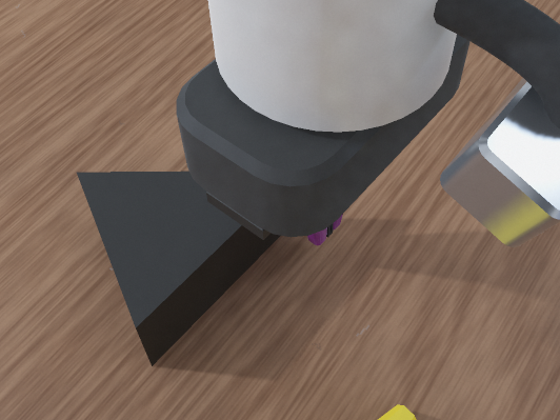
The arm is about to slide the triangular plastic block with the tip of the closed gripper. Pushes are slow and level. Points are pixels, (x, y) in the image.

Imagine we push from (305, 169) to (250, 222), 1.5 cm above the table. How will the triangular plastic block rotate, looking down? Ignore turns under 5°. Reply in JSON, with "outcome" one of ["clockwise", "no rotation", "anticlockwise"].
{"outcome": "clockwise"}
